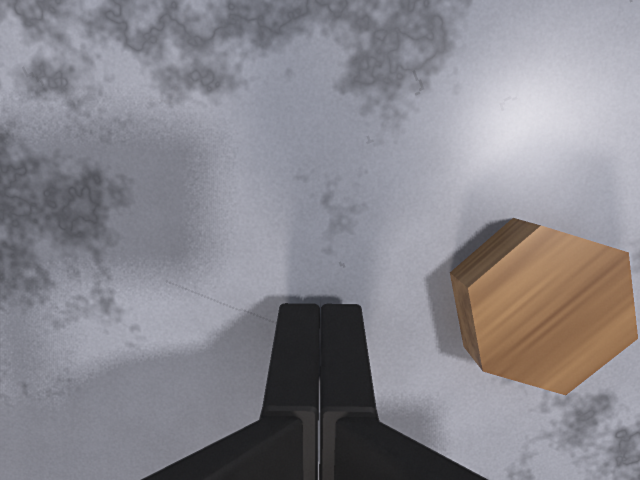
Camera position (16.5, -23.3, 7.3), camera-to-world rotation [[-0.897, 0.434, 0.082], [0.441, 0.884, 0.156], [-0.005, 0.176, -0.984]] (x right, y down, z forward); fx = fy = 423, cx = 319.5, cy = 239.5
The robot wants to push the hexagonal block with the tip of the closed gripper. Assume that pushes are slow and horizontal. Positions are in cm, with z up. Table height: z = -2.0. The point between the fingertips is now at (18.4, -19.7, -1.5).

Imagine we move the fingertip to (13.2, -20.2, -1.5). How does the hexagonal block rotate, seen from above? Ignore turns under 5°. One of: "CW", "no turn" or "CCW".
CW
